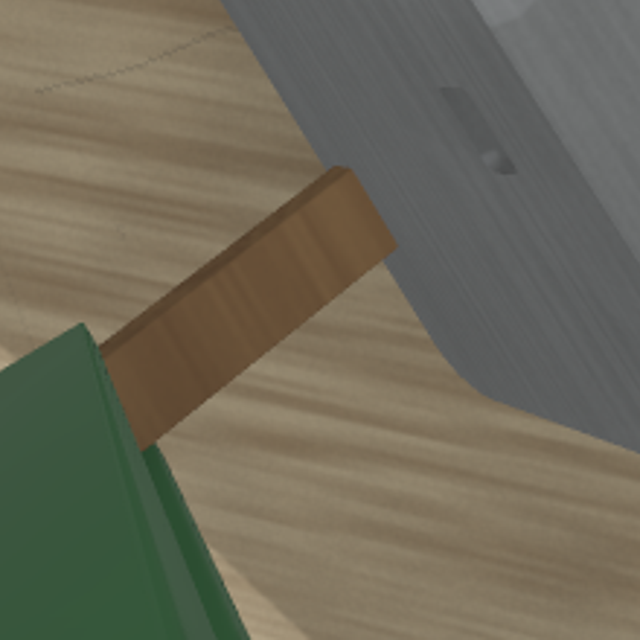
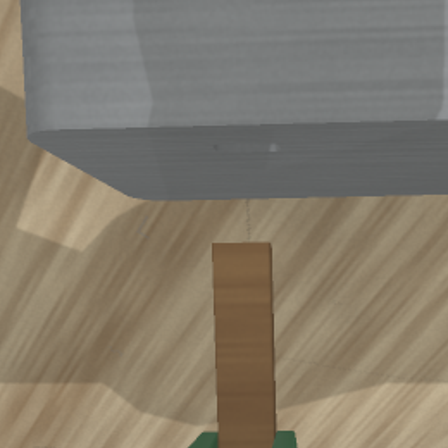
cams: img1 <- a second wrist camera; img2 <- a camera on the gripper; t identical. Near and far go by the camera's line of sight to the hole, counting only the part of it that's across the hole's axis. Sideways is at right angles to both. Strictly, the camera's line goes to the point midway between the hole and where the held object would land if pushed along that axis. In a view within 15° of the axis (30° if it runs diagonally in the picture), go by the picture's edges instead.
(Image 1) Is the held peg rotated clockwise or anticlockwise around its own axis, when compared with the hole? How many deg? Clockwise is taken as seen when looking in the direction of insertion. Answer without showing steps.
clockwise, 3 degrees
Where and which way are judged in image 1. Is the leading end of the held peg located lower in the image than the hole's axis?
no
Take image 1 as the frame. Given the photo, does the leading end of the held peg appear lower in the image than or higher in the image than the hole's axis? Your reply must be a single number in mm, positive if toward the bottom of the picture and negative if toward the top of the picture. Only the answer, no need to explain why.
-0.8
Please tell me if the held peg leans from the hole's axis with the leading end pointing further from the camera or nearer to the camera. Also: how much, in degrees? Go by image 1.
0 degrees
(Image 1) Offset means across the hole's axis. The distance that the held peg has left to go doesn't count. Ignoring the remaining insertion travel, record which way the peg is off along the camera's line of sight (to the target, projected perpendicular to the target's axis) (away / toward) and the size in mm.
Toward, 0.8 mm
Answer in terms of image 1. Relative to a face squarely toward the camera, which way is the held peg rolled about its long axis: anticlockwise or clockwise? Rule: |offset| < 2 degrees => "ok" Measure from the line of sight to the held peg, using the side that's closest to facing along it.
clockwise
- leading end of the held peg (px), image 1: (365, 206)
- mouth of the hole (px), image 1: (478, 130)
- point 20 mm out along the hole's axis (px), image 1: (315, 258)
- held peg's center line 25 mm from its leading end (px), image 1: (146, 377)
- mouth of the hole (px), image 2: (247, 148)
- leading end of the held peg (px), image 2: (242, 244)
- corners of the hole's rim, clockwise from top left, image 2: (210, 144), (277, 143), (282, 151), (218, 152)
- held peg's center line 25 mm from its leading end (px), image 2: (247, 417)
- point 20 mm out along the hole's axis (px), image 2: (251, 289)
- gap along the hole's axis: 13.6 mm
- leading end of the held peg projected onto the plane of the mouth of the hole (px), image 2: (239, 147)
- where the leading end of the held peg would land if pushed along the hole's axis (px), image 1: (474, 121)
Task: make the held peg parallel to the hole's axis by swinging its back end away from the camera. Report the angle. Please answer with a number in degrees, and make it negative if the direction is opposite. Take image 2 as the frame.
0
